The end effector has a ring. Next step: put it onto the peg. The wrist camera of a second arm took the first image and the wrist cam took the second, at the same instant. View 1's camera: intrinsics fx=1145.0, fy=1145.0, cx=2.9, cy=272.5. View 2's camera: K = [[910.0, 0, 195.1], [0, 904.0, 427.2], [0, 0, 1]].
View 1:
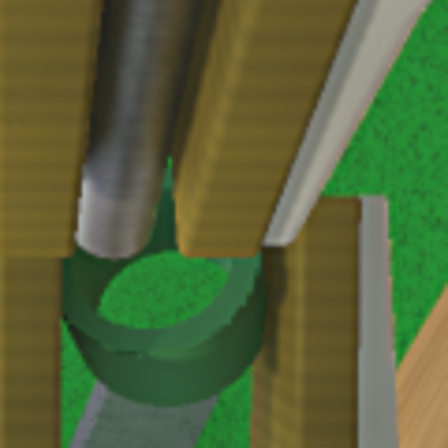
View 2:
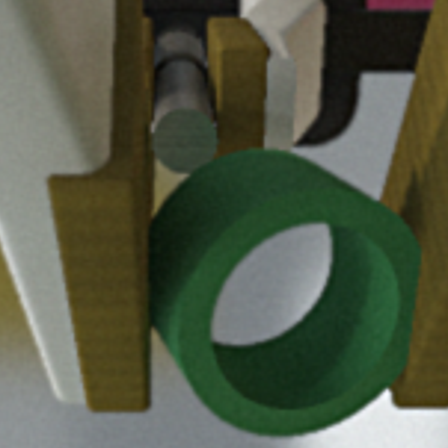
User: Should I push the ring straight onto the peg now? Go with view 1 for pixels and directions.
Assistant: Not yet. Swing the ring's rear end 14.3 degrees left and 3.4 degrees toward the camera, pivoting on its leading end. Move the ring 4.9 mm left and 10.0 mm toward the camera. Then guide it straight on.
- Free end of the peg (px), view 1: x=112, y=222
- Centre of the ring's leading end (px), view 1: x=151, y=256
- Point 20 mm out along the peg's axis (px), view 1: x=97, y=313
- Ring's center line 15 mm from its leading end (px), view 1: x=167, y=311
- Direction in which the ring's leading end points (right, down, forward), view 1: [-0.25, -0.47, -0.85]
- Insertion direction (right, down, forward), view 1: [0.00, -0.48, -0.88]
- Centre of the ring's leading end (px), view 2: x=250, y=265
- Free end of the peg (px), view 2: x=184, y=141
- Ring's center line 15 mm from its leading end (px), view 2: x=302, y=316
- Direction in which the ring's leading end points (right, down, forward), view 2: [-0.28, -0.48, 0.83]
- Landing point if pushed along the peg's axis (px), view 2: x=237, y=208
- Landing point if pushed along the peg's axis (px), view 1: x=175, y=150
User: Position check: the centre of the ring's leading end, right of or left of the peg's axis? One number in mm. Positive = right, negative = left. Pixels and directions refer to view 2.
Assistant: 6.9
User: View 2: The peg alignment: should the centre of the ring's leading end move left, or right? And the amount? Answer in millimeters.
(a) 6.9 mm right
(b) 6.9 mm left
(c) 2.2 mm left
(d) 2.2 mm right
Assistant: b
